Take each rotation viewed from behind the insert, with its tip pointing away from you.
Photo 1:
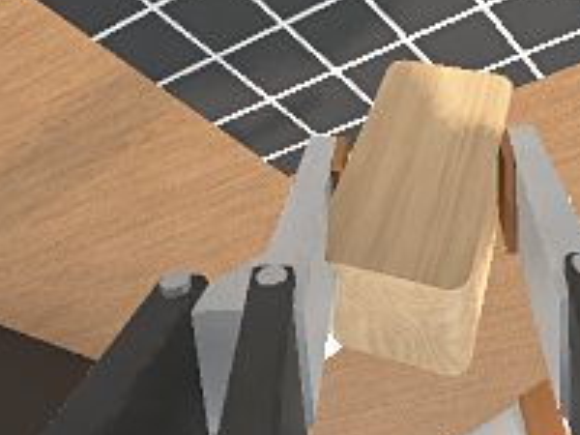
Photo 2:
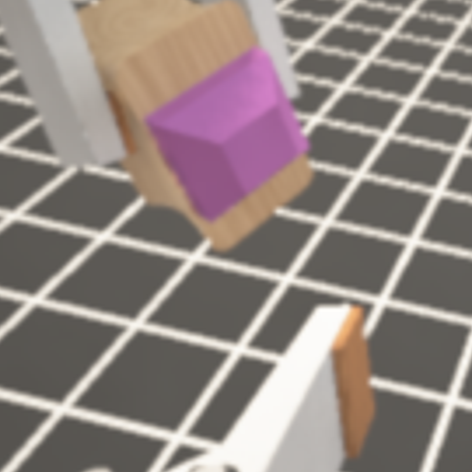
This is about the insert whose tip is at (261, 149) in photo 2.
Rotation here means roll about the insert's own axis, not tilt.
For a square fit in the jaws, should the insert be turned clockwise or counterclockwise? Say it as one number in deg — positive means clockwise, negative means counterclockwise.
-17
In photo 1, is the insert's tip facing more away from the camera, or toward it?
Away
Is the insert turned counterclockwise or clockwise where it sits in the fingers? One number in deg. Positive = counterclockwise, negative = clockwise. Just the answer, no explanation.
-17
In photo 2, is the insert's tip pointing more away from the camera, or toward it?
Toward
